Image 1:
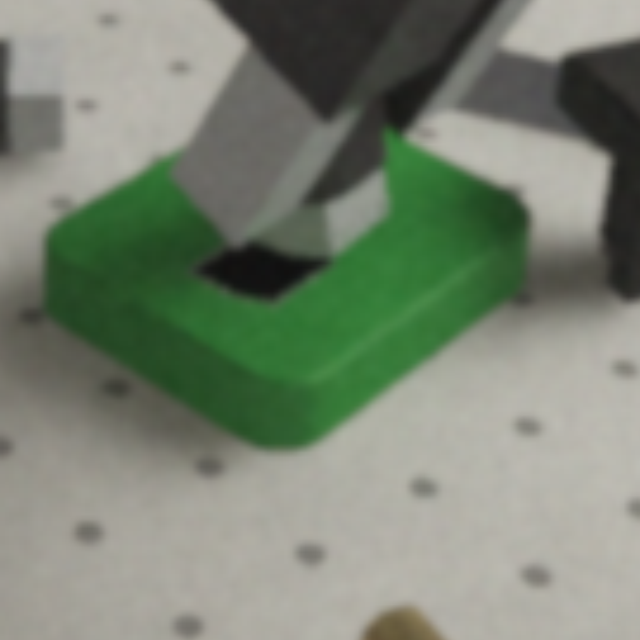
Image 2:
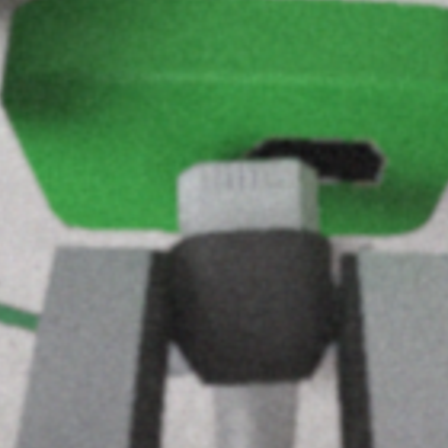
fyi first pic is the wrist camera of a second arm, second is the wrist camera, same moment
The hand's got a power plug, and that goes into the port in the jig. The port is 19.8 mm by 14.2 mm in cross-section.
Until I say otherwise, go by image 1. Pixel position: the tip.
(325, 222)
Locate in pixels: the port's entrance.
(268, 263)
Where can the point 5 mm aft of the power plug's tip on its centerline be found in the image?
(322, 195)
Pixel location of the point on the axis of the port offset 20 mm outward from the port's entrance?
(275, 154)
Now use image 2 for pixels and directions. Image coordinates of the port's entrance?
(315, 160)
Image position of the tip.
(247, 175)
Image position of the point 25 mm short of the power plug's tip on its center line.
(255, 352)
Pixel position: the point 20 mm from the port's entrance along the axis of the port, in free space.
(315, 291)
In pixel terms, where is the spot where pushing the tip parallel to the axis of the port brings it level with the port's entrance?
(247, 149)
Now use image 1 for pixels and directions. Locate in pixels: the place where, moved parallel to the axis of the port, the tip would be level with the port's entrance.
(323, 243)
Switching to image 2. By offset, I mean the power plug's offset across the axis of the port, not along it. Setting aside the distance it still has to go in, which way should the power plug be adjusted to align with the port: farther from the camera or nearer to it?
Farther
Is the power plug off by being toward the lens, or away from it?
Toward the lens, 3.2 mm.
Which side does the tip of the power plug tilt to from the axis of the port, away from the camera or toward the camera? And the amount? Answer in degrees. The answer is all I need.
Toward, 9°
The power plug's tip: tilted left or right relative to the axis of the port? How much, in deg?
Left, 4°
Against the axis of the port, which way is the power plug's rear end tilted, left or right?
Right
